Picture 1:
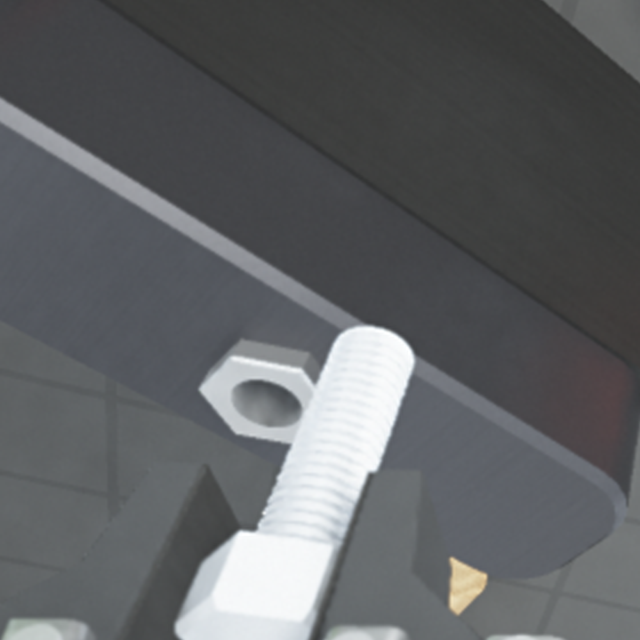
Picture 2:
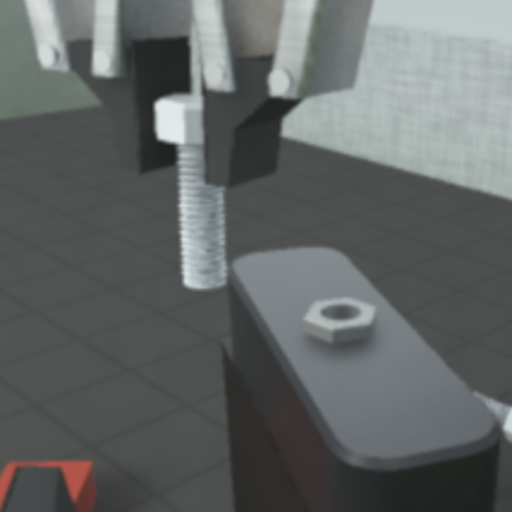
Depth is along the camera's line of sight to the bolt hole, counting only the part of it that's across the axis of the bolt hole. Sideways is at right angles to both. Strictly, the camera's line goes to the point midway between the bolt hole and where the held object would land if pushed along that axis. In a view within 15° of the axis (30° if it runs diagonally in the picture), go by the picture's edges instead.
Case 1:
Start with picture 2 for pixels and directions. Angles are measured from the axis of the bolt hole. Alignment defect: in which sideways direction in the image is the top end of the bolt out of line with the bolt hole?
Right

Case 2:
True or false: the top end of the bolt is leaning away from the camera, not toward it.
True

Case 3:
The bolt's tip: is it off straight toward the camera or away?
Toward, by 3°.

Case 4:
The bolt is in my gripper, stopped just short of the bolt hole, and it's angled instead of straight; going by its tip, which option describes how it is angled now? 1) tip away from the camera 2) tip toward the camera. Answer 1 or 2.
2

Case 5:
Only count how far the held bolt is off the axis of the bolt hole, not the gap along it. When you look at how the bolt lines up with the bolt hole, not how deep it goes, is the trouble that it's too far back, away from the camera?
No

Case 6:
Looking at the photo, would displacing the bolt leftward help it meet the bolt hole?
No
